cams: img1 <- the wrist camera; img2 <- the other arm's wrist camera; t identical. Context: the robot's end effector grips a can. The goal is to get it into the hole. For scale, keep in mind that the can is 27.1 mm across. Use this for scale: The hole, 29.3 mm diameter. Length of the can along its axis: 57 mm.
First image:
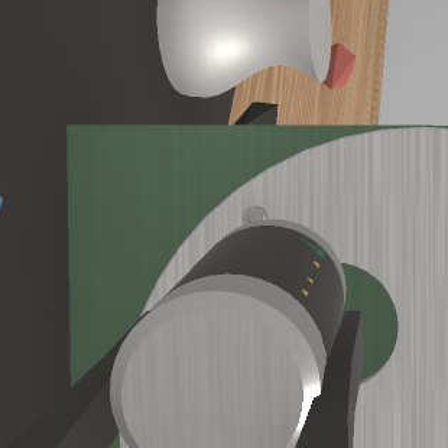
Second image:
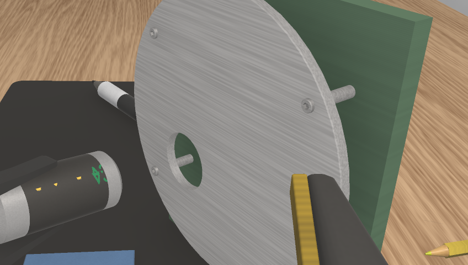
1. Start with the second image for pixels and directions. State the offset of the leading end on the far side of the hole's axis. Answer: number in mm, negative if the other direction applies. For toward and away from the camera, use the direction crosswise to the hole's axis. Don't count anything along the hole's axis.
14.7
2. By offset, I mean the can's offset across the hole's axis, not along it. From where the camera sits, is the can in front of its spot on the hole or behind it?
behind
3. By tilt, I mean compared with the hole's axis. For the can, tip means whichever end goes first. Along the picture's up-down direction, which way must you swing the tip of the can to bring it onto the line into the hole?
Upward
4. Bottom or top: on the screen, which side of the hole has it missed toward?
top
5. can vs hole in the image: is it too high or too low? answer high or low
high
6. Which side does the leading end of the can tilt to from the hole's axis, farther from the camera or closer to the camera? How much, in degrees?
Farther, 7°
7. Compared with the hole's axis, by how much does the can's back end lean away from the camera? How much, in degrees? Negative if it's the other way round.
-7
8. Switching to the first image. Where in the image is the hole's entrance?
(333, 326)
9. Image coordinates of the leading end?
(274, 287)
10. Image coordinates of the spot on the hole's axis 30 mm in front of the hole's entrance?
(304, 359)
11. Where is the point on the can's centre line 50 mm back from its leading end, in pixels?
(224, 377)
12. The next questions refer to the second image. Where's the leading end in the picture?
(107, 178)
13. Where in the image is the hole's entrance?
(183, 161)
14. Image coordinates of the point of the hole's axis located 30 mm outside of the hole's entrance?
(130, 180)
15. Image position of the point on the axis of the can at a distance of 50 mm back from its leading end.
(4, 207)
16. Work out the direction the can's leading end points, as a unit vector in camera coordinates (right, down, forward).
[0.69, -0.19, 0.69]
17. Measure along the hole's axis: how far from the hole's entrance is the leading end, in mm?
33.6 mm
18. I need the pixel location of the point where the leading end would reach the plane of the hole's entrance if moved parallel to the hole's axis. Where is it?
(166, 157)
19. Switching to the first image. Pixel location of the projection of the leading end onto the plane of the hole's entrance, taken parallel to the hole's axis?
(311, 262)
